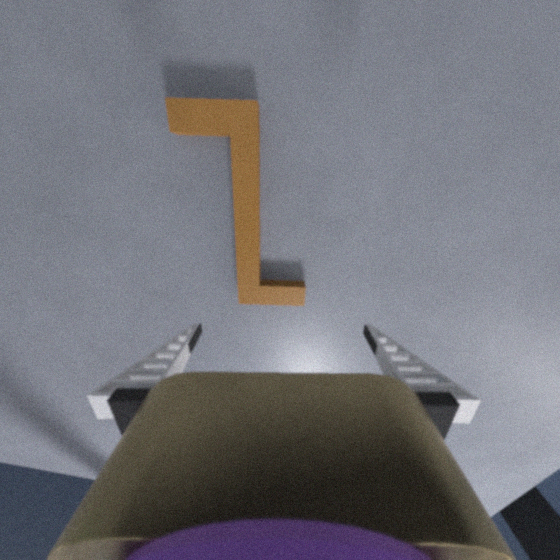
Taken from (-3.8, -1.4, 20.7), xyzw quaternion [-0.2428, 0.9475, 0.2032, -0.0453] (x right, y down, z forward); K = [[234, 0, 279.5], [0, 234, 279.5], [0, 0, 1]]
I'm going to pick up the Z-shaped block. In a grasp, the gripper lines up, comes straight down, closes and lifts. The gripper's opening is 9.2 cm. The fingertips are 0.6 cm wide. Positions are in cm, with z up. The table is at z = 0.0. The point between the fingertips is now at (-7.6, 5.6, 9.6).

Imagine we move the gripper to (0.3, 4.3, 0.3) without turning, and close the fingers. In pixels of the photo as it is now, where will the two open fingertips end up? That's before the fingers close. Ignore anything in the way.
(154, 214) and (262, 214)

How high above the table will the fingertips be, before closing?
0.3 cm

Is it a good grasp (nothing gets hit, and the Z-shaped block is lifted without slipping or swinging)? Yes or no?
Yes

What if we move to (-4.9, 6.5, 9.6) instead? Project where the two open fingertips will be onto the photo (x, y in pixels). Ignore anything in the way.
(151, 320) and (314, 321)

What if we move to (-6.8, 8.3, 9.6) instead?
(172, 353) and (324, 355)

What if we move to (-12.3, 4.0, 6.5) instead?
(286, 311) and (417, 312)

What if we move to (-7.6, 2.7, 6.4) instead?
(233, 265) and (375, 266)

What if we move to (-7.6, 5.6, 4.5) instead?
(223, 288) and (342, 288)

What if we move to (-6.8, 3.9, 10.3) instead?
(193, 304) and (373, 305)

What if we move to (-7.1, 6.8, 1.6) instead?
(219, 282) and (322, 282)
